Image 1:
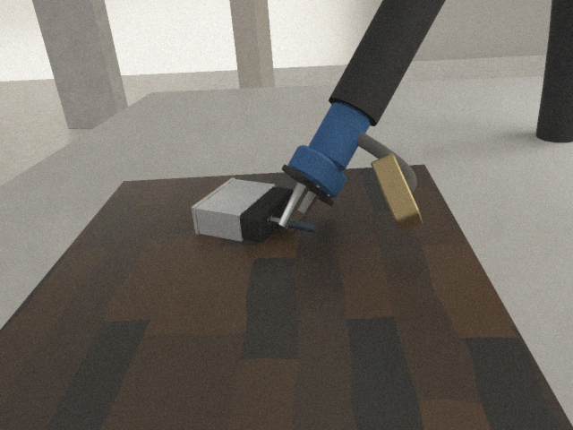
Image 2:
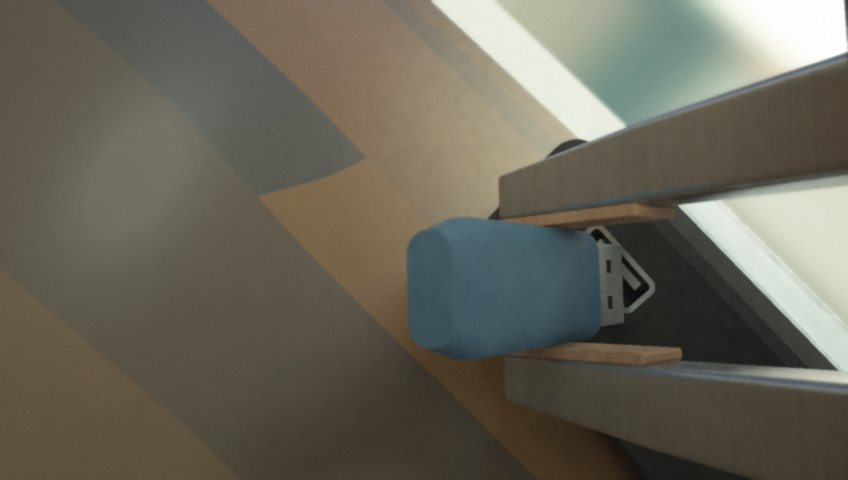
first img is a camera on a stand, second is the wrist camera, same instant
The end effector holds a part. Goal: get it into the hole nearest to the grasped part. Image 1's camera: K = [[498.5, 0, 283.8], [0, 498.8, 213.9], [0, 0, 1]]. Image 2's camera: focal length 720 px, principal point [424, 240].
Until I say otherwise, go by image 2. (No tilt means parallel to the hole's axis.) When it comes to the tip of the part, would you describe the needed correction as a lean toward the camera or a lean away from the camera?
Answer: Away
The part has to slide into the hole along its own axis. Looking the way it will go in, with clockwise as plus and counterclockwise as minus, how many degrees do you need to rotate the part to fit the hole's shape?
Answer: -40°
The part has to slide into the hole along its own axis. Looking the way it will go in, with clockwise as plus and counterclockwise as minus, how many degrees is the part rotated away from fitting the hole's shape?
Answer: +40°
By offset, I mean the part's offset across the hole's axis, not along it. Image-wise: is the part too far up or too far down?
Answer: Too far down
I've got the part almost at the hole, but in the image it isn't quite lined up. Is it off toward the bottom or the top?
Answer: bottom
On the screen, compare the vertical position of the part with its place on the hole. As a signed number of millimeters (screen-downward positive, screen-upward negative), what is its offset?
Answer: +3 mm
